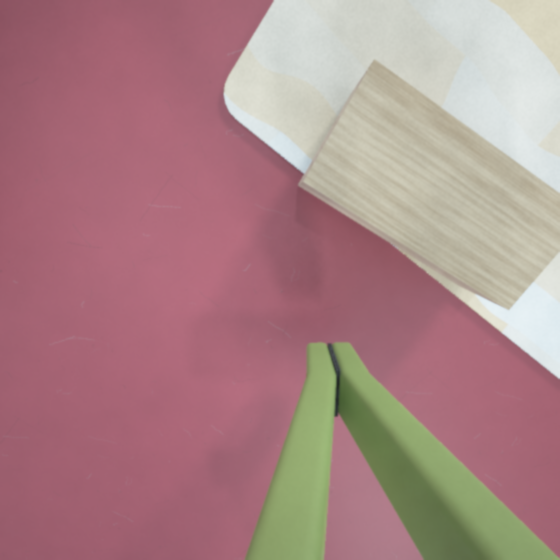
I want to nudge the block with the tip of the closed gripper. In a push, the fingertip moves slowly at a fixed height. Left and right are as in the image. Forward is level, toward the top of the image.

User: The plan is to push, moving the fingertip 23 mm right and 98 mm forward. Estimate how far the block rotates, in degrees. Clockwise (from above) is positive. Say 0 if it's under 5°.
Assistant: 50

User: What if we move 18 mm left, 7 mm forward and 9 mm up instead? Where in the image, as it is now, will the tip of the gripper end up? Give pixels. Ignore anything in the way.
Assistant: [287, 360]
